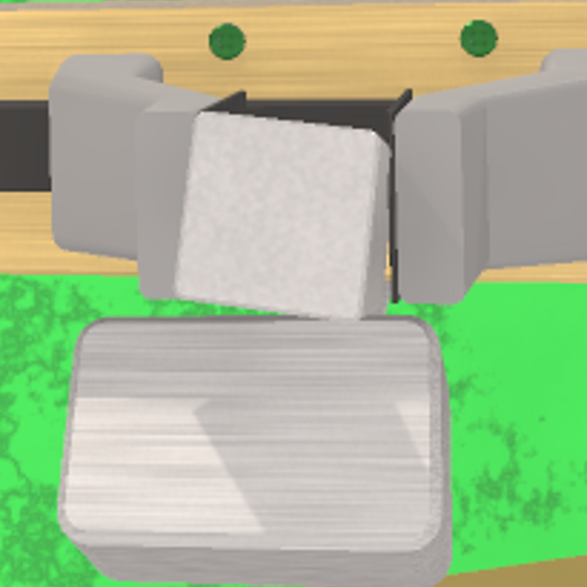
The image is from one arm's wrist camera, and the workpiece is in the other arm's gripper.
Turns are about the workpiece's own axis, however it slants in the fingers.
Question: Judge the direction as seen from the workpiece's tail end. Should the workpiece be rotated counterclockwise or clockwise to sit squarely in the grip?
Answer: clockwise
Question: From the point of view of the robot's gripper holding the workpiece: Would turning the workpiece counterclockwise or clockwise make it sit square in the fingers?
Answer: clockwise
